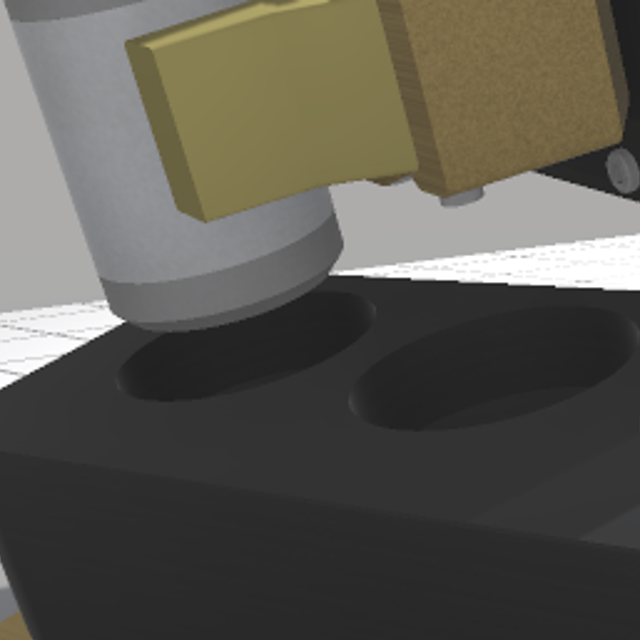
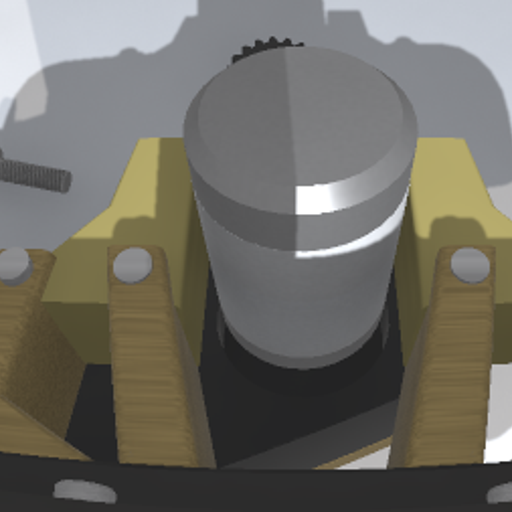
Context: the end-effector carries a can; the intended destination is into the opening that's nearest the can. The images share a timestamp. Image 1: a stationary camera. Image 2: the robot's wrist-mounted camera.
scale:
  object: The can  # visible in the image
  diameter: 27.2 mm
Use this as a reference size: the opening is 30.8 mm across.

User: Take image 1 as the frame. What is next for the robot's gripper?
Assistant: It's lined up and straight, so push it straight in.

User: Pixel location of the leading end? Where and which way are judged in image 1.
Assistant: (231,289)

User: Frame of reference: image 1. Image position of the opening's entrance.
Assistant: (246,343)

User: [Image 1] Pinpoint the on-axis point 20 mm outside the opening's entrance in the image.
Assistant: (193,177)

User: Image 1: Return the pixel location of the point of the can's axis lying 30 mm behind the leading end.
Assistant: (149,27)

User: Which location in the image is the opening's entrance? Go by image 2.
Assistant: (303,316)

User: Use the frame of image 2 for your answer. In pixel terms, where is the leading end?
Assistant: (302,299)

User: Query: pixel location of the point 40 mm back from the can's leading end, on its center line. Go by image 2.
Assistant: (300,130)

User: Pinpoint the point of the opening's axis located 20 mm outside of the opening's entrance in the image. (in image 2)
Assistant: (303,254)

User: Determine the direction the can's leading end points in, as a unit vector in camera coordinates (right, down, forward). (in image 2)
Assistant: [0.01, 0.58, 0.82]

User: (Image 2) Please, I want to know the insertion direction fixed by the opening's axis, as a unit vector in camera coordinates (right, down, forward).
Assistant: [0.00, 0.58, 0.82]

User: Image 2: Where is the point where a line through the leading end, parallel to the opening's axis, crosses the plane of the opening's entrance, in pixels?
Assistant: (302,317)

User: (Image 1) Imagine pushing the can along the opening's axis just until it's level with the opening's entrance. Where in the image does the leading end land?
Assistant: (248,343)

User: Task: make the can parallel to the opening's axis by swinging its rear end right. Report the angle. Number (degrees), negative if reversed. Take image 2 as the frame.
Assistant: 0
